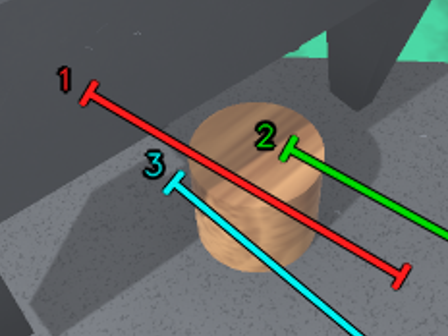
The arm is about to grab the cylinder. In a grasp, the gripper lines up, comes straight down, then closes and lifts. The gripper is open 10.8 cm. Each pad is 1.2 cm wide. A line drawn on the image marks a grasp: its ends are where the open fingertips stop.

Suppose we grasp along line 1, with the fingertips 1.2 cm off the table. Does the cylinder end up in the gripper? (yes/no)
yes
